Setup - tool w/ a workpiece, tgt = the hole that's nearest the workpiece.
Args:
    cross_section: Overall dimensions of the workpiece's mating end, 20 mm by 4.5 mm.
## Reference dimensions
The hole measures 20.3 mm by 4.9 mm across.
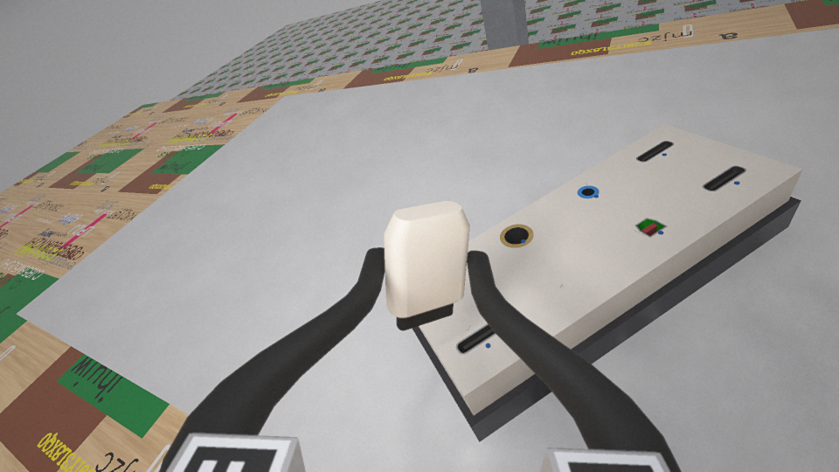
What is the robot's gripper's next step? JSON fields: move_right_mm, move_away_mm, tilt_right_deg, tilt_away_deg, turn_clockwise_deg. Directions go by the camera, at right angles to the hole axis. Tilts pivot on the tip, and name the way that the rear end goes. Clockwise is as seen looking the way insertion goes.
{"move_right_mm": 15.9, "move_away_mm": 4.3, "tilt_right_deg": -21, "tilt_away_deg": -10, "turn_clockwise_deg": 2}
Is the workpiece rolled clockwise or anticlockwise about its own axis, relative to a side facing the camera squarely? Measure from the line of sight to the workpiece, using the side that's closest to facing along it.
anticlockwise
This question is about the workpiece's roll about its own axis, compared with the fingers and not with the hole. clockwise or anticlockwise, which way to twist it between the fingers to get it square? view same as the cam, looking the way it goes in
clockwise
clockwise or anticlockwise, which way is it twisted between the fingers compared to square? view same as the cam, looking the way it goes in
anticlockwise
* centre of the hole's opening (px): (480, 336)
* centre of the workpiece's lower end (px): (425, 319)
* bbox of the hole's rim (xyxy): [457, 320, 503, 352]
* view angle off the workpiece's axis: 49 degrees
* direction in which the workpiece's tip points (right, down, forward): [-0.02, 0.88, 0.47]
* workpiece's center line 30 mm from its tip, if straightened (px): (395, 260)
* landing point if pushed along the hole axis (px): (446, 361)
